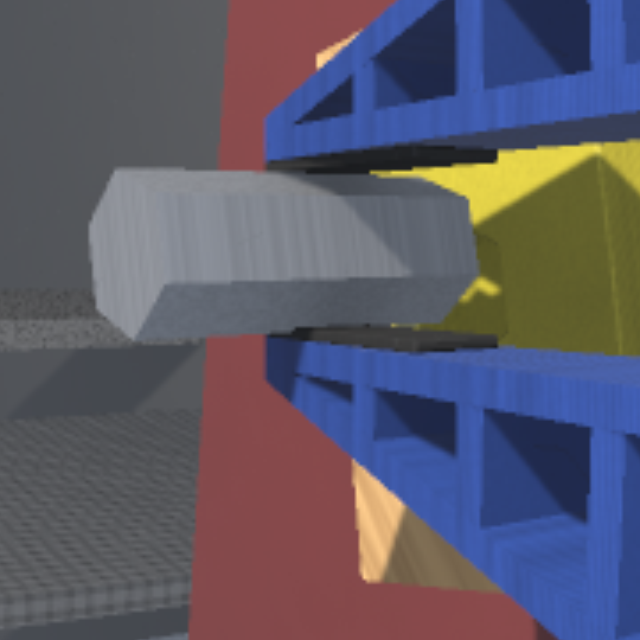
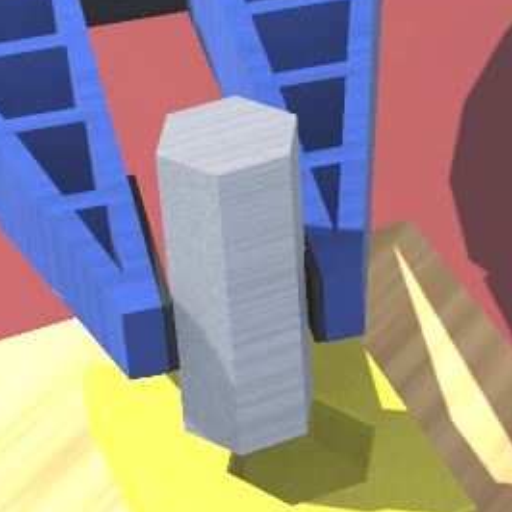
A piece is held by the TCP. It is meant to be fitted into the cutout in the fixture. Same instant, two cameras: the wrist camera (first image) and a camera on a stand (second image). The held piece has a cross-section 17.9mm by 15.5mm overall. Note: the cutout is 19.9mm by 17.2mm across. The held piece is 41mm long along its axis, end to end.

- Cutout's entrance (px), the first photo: (456, 297)
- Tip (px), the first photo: (430, 249)
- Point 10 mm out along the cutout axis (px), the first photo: (391, 299)
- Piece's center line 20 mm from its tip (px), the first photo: (293, 251)
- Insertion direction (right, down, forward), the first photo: [0.87, 0.00, 0.50]
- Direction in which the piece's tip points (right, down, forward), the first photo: [0.84, -0.01, 0.54]
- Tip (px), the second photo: (249, 408)
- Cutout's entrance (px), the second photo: (302, 447)
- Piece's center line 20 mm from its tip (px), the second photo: (238, 280)
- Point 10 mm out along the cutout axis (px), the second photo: (298, 388)
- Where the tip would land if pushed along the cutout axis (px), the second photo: (252, 443)
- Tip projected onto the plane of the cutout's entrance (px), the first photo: (469, 249)
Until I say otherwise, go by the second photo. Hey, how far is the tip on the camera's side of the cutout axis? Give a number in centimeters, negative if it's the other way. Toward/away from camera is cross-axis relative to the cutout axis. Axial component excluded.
-0.14
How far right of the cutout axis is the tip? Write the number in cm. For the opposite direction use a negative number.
-0.63
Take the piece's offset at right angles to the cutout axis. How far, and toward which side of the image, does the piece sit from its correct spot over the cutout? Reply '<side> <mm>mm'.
left 6.3mm
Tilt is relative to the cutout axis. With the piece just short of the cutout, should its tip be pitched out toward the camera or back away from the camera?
Back away from the camera
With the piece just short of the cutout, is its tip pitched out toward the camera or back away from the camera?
Out toward the camera
